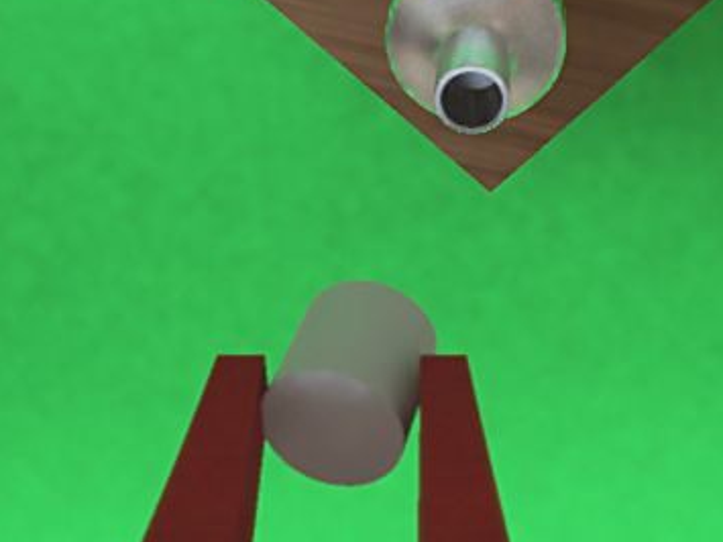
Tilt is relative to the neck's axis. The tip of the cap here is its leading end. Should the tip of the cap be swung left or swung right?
It should be swung left.

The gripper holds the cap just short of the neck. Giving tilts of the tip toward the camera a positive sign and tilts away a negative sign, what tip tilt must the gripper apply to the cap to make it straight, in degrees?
-3.1°

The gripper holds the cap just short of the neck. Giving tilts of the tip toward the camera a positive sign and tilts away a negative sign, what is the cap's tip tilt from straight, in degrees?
+3.1°

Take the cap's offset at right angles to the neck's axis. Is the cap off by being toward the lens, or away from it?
Away from the lens, 13.1 mm.

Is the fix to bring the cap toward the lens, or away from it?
Toward the lens, 13.1 mm.

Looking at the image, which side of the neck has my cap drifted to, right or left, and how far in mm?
Left, 9.8 mm

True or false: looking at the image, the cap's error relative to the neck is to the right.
False

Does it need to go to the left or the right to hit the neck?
right
